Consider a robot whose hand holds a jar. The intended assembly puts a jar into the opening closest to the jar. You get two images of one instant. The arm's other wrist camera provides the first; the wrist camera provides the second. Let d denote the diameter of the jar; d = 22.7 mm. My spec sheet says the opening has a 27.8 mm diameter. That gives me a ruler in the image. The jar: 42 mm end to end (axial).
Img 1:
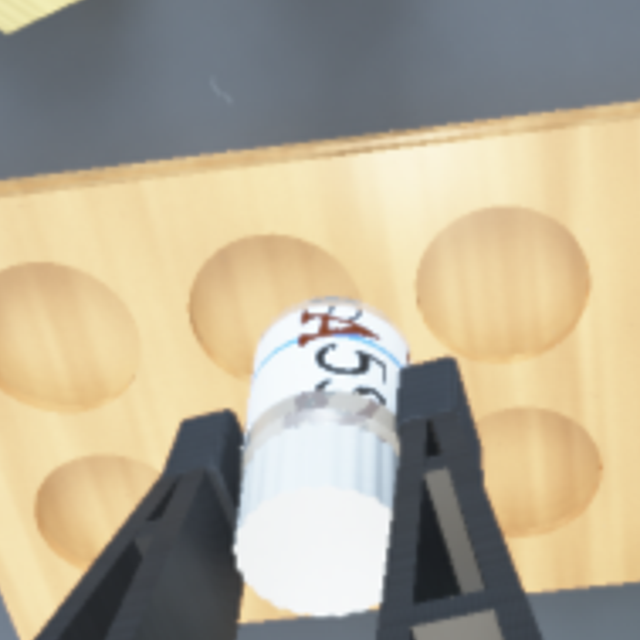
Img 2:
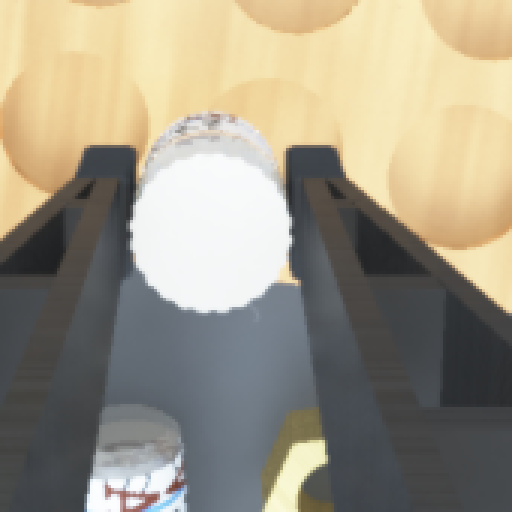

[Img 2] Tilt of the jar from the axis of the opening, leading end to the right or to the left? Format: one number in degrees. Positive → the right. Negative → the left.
0
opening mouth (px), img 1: [276, 314]
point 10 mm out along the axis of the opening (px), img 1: [270, 345]
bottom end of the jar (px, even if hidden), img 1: [334, 355]

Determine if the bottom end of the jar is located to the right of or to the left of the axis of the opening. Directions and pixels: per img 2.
left

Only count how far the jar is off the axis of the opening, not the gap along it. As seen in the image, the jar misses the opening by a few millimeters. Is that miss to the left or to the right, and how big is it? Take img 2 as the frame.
To the left, 10.7 mm
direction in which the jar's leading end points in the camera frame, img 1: [-0.04, -0.62, 0.78]
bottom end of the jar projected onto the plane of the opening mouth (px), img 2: [210, 151]
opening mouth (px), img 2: [268, 152]
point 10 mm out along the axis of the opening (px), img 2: [271, 165]
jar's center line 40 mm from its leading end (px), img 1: [324, 542]
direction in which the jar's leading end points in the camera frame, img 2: [0.00, -0.08, 1.00]

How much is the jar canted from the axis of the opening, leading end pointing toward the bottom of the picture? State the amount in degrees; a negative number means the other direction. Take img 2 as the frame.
5

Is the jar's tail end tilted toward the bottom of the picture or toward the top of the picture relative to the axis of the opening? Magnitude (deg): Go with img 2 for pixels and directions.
up, 5°
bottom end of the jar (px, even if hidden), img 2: [210, 175]
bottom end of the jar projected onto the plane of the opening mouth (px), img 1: [340, 299]

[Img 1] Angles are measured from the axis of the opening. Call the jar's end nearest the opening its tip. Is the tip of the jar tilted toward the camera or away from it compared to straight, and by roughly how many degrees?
Toward the camera, 4°

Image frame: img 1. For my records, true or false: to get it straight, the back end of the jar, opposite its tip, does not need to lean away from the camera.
True
